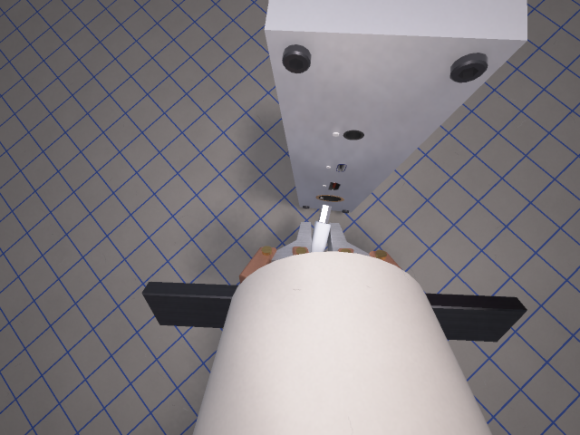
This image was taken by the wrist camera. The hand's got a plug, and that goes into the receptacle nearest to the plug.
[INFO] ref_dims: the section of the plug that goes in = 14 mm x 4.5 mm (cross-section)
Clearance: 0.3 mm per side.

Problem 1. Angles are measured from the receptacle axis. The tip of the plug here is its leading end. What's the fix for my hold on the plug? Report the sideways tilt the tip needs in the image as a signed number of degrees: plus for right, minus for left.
-7°
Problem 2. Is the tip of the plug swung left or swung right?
It's swung right.
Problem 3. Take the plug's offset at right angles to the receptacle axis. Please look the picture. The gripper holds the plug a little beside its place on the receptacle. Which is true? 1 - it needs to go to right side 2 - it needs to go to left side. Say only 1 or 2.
1
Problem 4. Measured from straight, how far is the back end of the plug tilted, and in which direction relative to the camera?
8°, away from the camera
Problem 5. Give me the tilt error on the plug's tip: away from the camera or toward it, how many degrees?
Toward the camera, 8°
